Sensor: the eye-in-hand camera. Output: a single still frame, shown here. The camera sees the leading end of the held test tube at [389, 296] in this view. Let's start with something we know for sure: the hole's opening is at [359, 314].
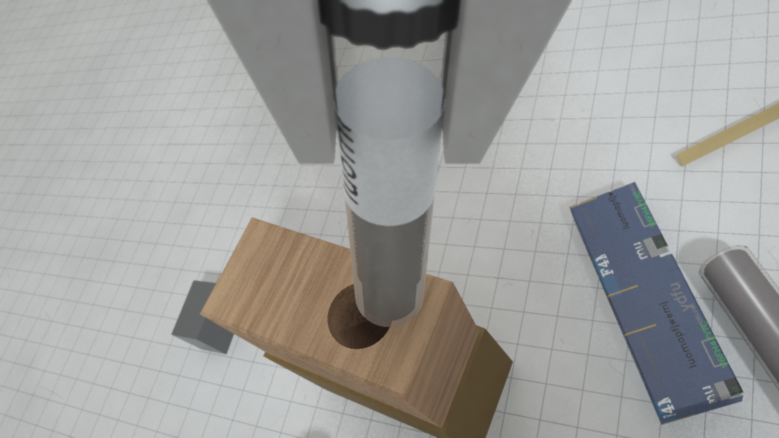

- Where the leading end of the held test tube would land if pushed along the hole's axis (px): [395, 304]
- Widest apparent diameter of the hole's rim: 70 px
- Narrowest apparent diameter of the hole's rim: 62 px

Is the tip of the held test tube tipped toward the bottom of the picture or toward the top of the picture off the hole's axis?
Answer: Down
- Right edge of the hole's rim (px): [393, 311]

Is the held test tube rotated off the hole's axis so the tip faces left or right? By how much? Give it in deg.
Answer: 16 degrees left

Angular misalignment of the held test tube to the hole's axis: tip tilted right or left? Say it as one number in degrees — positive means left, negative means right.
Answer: 16

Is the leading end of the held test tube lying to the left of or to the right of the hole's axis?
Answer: Right

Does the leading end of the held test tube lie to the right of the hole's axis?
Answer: Yes

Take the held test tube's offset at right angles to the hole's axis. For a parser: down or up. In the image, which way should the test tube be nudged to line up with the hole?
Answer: down
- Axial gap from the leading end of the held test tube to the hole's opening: 6 mm
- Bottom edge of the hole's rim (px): [359, 349]
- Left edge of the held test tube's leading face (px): [358, 296]
